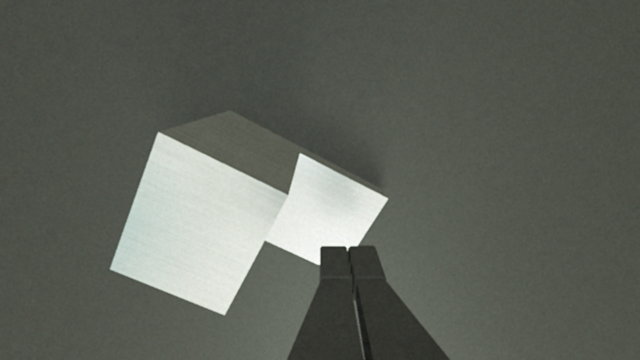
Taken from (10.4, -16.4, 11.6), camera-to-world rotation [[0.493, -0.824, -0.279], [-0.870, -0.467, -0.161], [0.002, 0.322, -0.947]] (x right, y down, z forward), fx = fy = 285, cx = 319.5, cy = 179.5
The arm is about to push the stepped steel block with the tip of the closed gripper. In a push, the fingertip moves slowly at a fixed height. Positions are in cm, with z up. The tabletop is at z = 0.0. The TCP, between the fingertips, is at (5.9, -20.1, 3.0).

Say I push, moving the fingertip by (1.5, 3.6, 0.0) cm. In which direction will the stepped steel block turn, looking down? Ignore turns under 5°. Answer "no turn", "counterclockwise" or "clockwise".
counterclockwise
